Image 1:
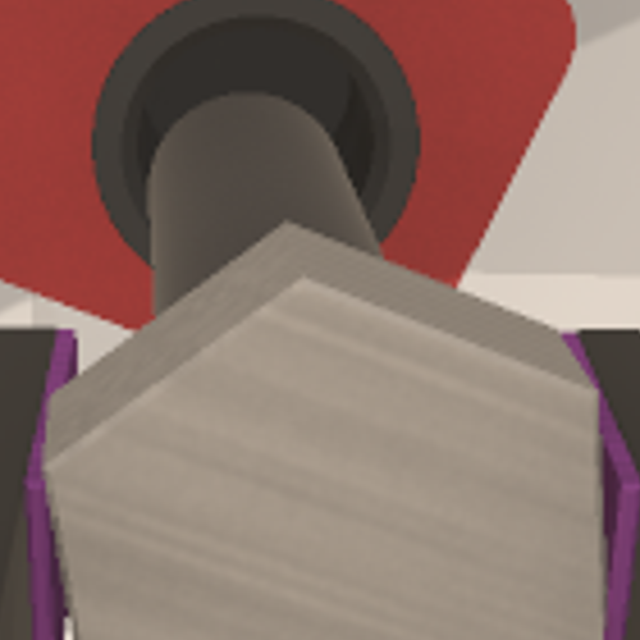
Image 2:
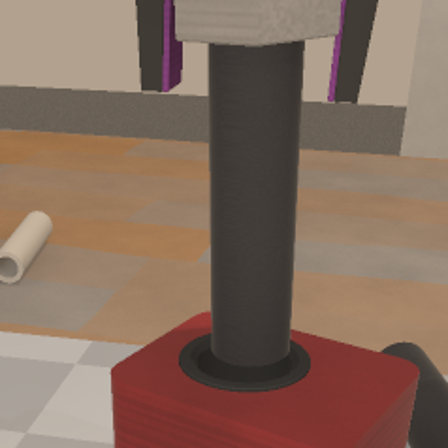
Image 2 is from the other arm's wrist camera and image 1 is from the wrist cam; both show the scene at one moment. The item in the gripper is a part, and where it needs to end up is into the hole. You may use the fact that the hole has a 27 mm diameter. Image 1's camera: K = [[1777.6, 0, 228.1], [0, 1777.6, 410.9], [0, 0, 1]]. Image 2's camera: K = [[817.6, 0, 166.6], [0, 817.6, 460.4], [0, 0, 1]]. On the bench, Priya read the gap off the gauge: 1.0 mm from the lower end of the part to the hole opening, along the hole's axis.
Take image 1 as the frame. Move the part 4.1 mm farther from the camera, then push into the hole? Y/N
No. That move goes the wrong way. Move the part 4.1 mm closer to the camera. Then push it straight in.
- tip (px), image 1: (246, 189)
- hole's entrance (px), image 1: (256, 150)
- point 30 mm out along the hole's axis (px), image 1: (268, 237)
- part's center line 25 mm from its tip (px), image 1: (261, 256)
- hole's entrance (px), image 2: (244, 356)
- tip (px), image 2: (250, 347)
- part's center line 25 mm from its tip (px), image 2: (252, 264)
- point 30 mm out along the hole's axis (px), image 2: (249, 253)
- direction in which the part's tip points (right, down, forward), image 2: [0.04, 0.81, 0.58]
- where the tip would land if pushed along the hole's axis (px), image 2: (250, 350)
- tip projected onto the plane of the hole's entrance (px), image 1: (245, 187)
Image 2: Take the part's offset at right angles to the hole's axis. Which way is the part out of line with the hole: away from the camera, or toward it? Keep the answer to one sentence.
It is out of line away from the camera.
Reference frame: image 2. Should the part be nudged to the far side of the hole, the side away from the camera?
No
